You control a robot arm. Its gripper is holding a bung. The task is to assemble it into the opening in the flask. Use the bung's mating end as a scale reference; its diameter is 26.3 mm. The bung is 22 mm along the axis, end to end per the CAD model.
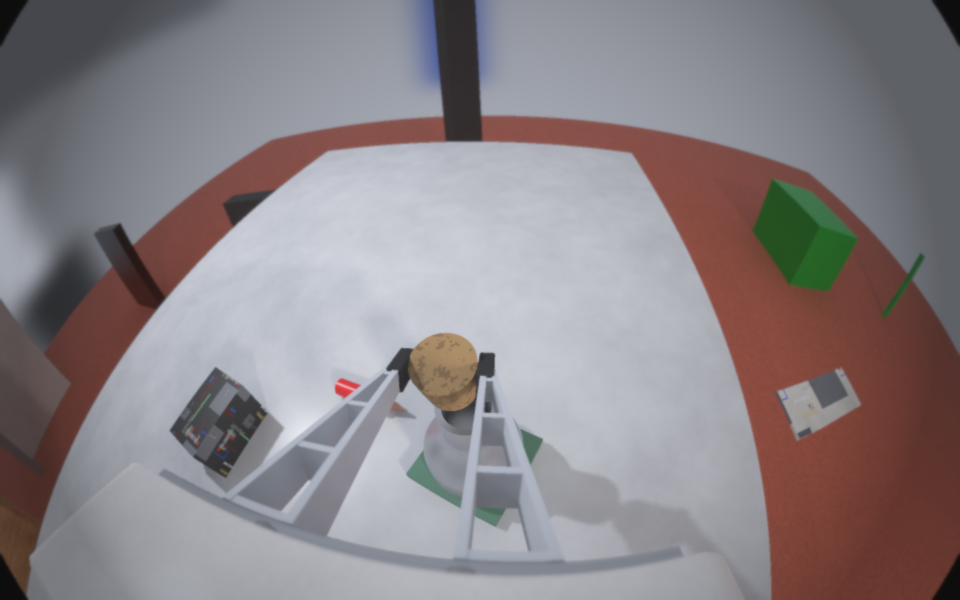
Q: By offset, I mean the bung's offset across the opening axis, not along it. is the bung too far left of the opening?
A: yes

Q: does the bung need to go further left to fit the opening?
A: no

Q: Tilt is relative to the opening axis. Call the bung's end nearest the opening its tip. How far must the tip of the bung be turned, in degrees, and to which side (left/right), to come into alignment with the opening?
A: 5 degrees, left

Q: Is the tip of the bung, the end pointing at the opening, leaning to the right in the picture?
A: Yes

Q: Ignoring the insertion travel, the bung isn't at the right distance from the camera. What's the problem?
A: It's too close to the camera.

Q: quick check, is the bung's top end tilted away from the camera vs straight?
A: no

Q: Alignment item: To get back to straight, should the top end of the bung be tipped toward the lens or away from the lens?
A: The top end should be tipped 7° away from the lens.

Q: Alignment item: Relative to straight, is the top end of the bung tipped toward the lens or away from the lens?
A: The top end is tipped 7° toward the lens.
